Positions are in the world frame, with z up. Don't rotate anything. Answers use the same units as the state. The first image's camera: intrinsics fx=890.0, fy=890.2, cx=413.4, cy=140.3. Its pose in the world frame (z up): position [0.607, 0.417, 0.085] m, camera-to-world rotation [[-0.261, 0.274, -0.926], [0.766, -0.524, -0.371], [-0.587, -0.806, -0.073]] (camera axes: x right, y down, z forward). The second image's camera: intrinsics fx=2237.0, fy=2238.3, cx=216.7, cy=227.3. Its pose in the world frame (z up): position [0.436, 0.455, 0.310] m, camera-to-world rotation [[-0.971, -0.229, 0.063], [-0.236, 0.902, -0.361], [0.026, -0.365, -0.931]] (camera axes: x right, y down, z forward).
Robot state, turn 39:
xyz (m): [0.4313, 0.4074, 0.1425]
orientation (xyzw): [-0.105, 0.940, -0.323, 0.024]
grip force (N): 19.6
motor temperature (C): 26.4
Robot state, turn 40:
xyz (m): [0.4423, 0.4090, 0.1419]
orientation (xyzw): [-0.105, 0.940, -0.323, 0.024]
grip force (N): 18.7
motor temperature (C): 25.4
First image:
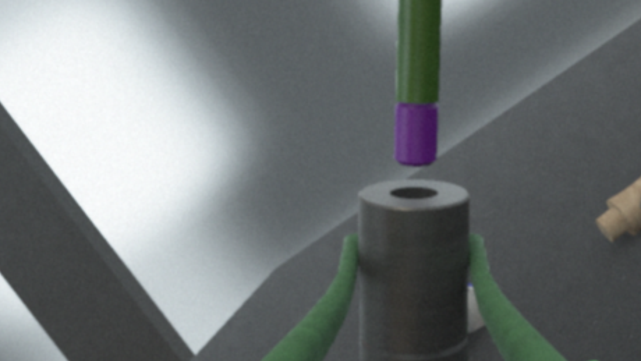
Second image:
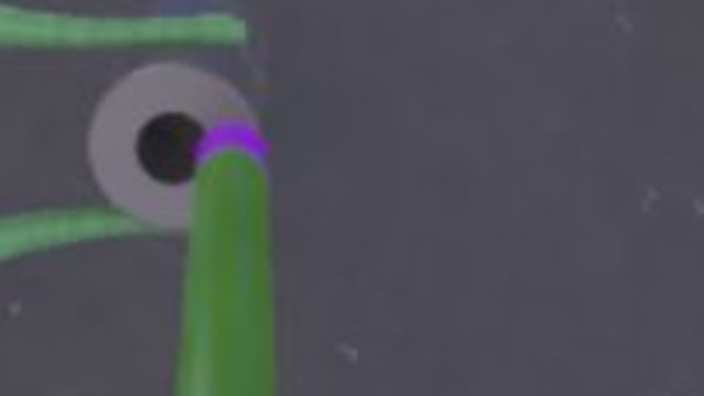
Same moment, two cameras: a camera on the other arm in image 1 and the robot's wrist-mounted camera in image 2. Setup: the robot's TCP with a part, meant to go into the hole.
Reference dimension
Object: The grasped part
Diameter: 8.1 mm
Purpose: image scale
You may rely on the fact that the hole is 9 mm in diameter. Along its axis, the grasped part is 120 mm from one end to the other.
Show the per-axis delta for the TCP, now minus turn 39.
[0.0110, 0.0016, -0.0006]
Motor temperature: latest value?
25.4 C
